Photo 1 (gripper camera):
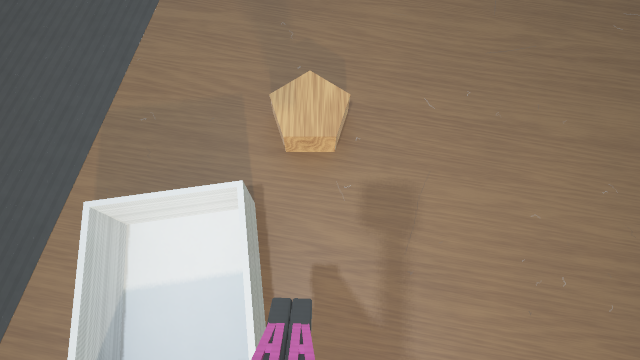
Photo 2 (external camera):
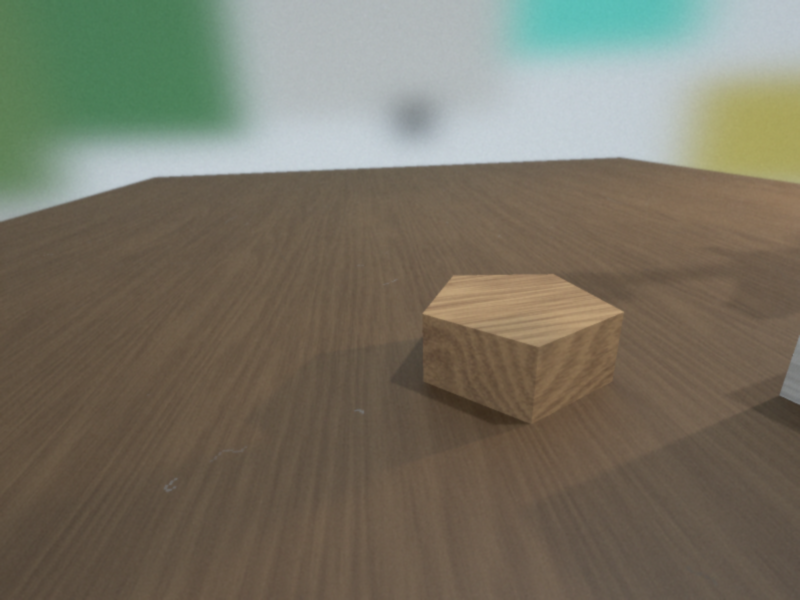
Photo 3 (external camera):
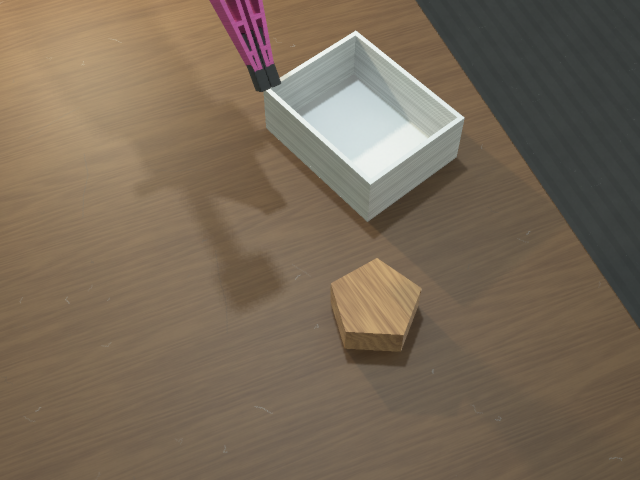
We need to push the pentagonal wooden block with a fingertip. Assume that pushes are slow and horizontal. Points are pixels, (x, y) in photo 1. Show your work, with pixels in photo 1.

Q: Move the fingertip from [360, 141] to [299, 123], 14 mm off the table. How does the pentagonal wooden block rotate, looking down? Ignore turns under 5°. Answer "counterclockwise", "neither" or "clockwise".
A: Center of mass: [310, 114]
Looking along the push, its line passes 12 mm left of the center of mass.
Pushing on the left turns it clockwise.
Answer: clockwise
